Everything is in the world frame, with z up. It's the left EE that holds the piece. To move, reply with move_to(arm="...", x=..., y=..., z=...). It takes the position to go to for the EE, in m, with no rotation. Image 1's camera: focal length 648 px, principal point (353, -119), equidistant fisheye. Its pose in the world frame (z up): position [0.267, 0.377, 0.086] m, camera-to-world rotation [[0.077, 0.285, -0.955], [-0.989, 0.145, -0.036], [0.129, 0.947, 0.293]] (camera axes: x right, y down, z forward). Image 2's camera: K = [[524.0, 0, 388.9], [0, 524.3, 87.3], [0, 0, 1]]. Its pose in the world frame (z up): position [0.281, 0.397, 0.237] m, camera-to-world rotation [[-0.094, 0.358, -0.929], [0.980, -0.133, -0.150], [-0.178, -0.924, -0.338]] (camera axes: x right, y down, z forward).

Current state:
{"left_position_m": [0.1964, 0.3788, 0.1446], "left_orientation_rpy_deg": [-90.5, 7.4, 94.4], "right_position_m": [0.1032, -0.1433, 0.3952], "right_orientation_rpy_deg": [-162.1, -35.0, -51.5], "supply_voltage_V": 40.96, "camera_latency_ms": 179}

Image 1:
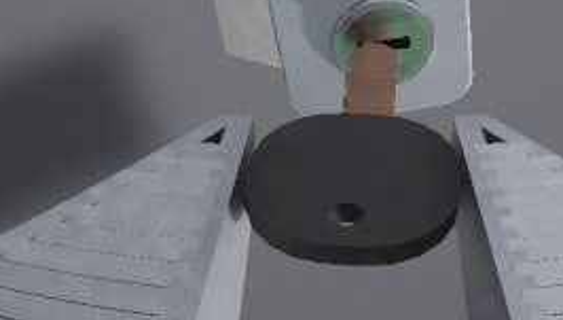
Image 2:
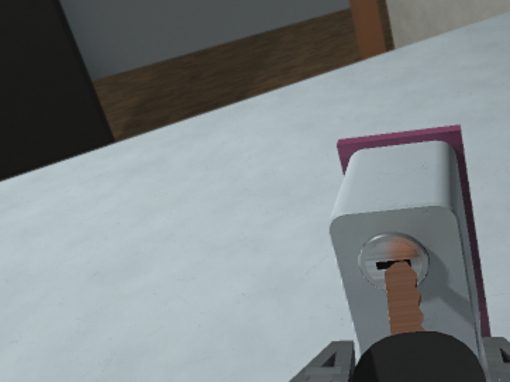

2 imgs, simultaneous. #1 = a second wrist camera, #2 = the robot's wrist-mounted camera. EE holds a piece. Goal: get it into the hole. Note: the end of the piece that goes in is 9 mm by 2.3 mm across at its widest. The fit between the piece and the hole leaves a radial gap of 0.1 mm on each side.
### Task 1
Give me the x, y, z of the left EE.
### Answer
[0.1964, 0.3788, 0.1446]
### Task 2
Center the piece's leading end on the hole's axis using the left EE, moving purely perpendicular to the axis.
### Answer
move_to(arm="left", x=0.1964, y=0.3768, z=0.1446)
